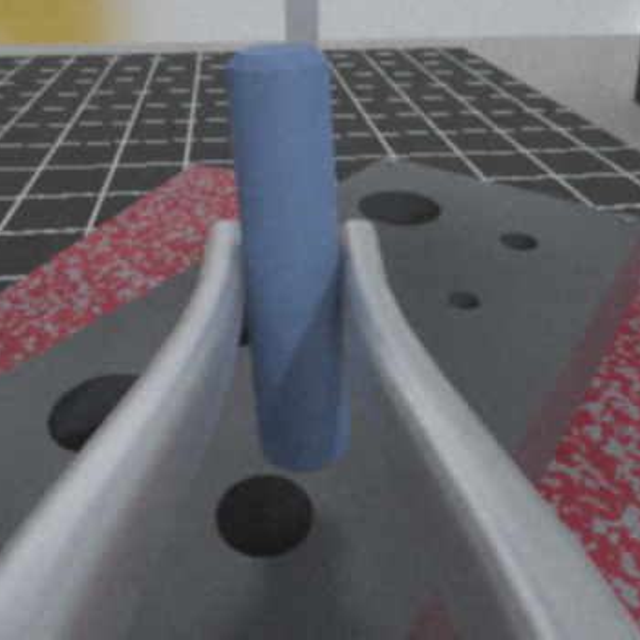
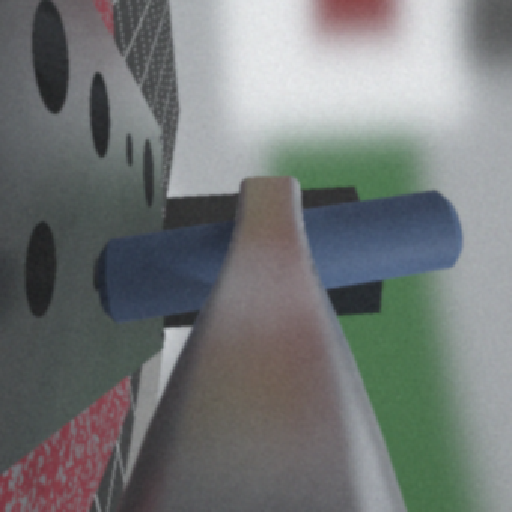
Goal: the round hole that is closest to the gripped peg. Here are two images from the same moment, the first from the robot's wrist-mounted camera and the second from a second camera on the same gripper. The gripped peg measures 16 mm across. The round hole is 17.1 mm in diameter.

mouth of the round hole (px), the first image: (264, 513)
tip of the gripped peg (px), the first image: (304, 447)
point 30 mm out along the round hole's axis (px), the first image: (262, 363)
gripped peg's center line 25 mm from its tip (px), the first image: (295, 317)
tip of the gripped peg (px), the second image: (104, 281)
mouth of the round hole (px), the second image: (41, 268)
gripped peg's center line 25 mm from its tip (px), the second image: (231, 261)
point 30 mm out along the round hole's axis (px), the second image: (205, 257)
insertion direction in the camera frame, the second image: [-1.00, 0.05, -0.06]
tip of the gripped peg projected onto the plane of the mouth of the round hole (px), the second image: (54, 285)
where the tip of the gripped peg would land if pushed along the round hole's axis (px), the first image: (304, 492)

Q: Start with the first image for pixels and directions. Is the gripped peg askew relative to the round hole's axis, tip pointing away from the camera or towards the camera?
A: towards

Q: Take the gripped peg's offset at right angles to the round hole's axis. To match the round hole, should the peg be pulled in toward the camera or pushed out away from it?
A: Pulled in

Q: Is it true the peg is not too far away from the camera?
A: No

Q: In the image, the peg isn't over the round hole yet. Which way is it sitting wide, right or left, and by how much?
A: Right, 7.0 mm

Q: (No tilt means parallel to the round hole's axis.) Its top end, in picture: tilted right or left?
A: left

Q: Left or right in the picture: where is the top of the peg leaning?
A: Left
